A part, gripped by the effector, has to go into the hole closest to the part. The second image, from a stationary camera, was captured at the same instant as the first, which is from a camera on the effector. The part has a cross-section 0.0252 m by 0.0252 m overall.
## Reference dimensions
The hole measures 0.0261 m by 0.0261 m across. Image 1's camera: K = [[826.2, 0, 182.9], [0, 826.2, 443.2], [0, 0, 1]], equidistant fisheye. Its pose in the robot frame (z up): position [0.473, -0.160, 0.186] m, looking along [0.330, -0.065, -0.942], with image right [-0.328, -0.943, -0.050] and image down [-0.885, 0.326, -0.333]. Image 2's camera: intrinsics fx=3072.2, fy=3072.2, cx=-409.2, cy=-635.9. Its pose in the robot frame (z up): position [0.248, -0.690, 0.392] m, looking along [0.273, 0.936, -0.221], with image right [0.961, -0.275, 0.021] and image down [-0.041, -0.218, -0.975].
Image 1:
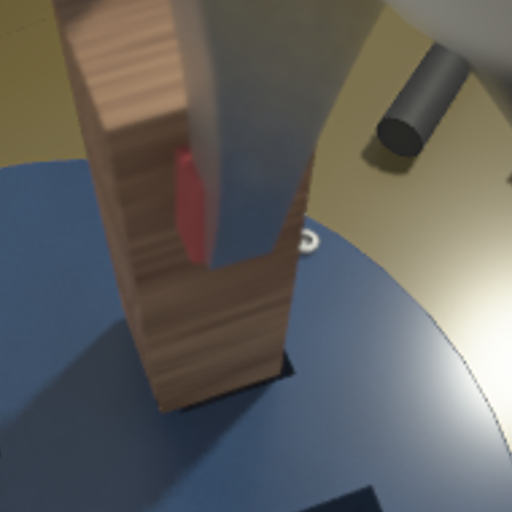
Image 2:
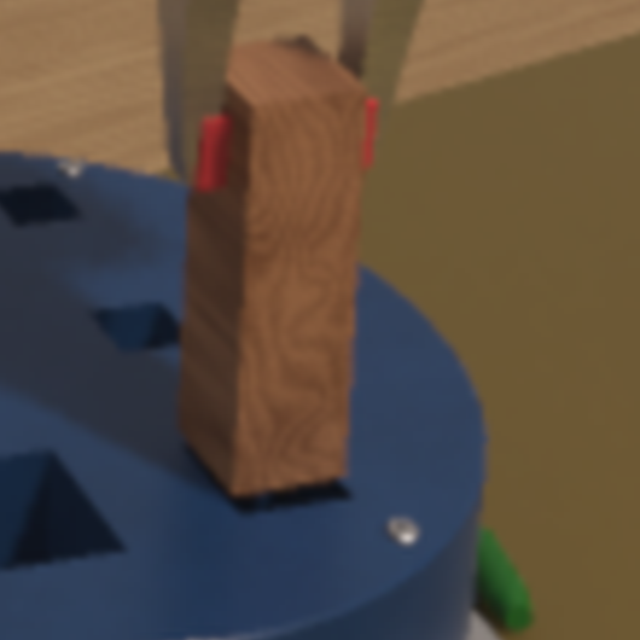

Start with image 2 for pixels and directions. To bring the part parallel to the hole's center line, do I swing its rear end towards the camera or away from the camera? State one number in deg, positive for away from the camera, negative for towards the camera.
1
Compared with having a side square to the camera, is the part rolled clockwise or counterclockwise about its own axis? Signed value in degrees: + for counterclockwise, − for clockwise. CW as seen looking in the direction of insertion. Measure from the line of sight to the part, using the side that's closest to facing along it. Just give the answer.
30
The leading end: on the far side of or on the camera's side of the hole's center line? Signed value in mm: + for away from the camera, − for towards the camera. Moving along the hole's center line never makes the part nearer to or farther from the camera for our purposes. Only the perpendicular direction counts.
2.7
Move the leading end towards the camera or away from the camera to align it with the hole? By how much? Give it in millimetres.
Towards, 2.7 mm
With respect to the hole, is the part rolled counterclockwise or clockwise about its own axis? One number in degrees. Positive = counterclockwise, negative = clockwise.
0
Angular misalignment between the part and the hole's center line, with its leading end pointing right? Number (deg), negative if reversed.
1
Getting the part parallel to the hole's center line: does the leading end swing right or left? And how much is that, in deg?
Left, 1°
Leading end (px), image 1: [199, 339]
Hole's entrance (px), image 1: [214, 340]
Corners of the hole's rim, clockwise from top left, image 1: [135, 308], [250, 271], [296, 374], [175, 415]
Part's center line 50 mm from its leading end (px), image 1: [191, 199]
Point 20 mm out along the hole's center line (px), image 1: [212, 292]
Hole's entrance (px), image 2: [266, 471]
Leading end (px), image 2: [260, 451]
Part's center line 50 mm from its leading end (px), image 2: [271, 232]
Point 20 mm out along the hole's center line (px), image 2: [273, 383]
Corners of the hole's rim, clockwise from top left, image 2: [180, 445], [292, 428], [355, 497], [239, 516]
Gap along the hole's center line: 2.5 mm
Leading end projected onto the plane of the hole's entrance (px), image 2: [259, 462]
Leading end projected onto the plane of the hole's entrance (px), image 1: [200, 345]
